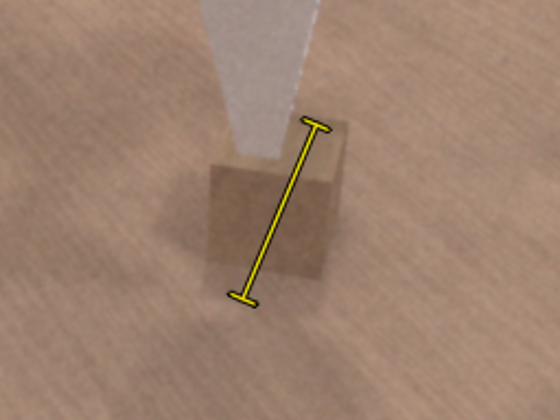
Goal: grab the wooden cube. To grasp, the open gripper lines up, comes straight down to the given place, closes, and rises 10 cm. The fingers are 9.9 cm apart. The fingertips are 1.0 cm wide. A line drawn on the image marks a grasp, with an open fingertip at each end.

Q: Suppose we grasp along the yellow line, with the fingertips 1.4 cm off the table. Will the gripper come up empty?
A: No
